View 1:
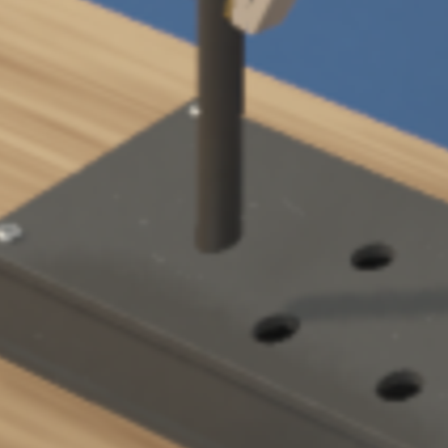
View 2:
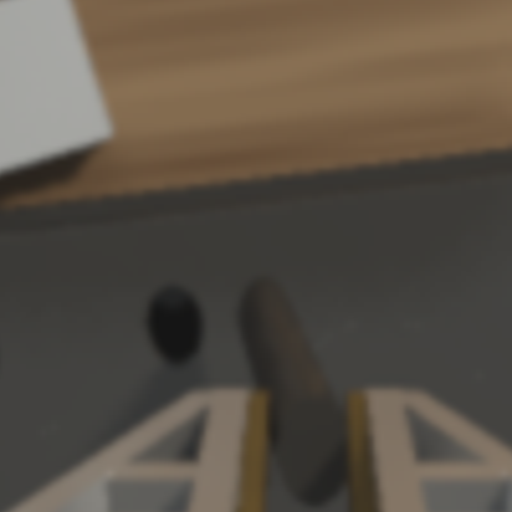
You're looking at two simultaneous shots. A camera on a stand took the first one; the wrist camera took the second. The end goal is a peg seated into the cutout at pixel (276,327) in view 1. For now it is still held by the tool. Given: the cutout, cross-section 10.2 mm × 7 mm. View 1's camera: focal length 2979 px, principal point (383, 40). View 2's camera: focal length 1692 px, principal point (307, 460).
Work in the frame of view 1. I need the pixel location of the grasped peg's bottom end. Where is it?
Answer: (218, 239)
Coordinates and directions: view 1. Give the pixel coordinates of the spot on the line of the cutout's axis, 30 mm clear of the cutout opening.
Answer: (284, 179)
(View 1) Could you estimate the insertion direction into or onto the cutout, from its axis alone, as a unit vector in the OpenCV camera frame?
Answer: [-0.06, 0.87, 0.49]
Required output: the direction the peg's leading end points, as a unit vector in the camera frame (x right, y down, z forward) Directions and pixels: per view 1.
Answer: [-0.04, 0.85, 0.52]
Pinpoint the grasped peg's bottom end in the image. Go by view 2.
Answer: (265, 317)
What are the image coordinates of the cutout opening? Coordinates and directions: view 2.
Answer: (175, 327)
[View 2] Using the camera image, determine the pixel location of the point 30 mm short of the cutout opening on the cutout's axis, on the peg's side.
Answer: (182, 394)
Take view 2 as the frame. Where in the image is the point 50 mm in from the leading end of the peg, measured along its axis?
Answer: (305, 427)
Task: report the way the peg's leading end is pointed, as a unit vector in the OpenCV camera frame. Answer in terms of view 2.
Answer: [-0.09, -0.27, 0.96]
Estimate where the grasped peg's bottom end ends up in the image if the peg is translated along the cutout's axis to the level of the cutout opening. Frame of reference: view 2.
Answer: (255, 288)
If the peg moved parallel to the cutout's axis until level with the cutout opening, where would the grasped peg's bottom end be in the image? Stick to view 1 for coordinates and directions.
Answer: (215, 314)
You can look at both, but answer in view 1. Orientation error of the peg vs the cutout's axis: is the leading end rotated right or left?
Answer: Right
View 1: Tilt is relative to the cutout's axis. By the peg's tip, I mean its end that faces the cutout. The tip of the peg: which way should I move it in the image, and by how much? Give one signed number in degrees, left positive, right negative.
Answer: 2°
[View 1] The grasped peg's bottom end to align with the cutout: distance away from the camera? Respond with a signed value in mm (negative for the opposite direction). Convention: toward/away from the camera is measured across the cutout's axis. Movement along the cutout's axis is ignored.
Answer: -3
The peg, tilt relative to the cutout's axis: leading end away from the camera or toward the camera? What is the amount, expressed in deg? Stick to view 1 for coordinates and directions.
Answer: Away, 2°
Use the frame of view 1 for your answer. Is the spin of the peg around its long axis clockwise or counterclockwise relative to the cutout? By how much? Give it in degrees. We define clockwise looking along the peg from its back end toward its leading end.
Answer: Clockwise, 6°
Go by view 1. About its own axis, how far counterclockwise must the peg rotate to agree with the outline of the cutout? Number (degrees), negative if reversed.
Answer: 6
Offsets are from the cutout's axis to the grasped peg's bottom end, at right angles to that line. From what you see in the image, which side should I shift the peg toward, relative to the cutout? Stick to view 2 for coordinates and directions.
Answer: The left
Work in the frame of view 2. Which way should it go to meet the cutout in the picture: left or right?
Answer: Left
